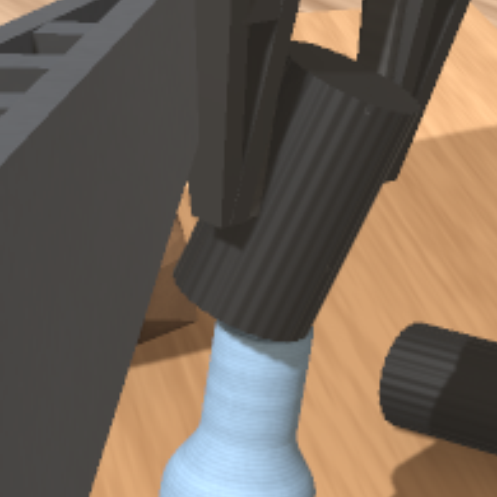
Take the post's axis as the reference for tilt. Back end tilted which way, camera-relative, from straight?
Away from the camera.
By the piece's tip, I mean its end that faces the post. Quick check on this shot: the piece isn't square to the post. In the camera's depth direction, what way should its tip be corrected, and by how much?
Away from the camera, 2°
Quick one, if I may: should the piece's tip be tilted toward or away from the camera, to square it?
Away
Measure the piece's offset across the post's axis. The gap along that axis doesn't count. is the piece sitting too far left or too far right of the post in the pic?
too far left
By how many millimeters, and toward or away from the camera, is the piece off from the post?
4.2 mm toward the camera.
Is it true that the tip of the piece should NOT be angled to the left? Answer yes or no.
yes
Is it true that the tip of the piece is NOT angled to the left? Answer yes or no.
no
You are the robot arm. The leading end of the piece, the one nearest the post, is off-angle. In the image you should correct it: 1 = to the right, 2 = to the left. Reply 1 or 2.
1
